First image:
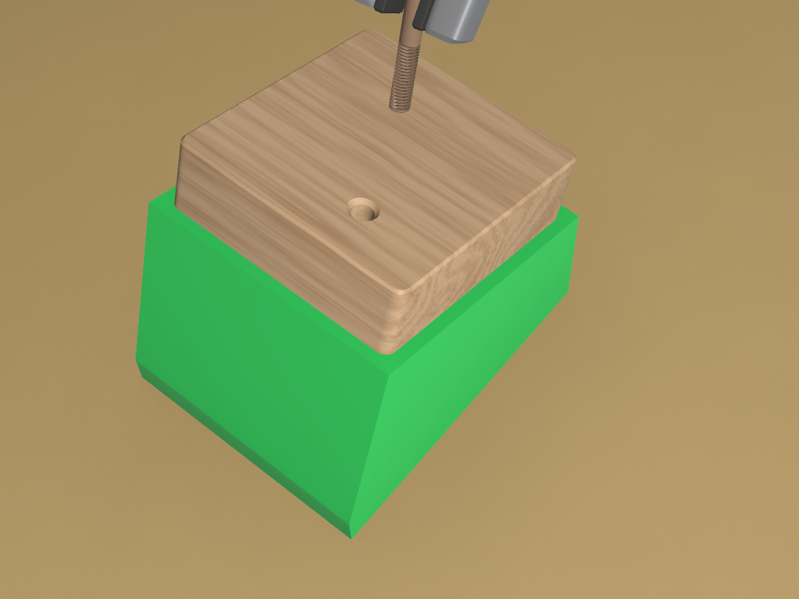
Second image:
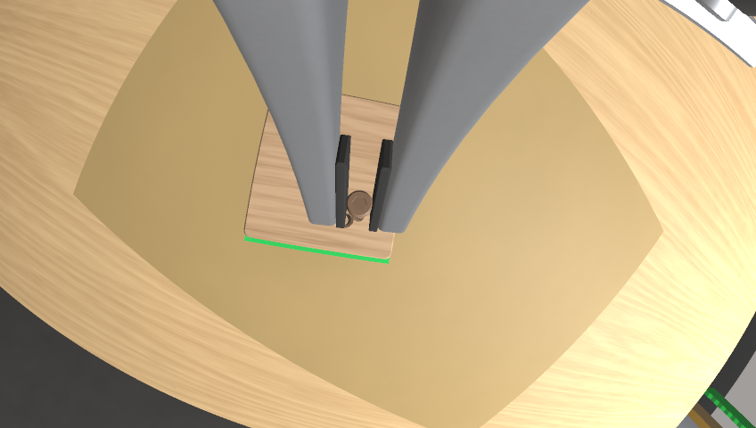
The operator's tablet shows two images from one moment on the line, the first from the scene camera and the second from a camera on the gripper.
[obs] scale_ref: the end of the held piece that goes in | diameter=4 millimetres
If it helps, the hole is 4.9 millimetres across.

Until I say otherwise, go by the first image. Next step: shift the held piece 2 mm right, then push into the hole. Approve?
Not yet. That move goes the wrong way. Tilt the held piece's back end 3.2° right and 5.8° towards the camera, pivoting on its tip. Move the held piece 2 mm left. Then guide it straight in.
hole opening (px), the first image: (363, 209)
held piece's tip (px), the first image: (399, 107)
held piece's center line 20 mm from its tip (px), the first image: (415, 9)
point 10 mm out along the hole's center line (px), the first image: (371, 170)
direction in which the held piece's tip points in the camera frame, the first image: [-0.14, 0.77, 0.62]
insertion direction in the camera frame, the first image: [-0.18, 0.69, 0.70]
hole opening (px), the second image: (344, 219)
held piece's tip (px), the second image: (358, 215)
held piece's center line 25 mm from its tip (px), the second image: (359, 203)
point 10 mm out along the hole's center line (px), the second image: (346, 218)
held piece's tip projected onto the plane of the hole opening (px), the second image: (351, 217)
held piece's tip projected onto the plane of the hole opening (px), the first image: (374, 213)
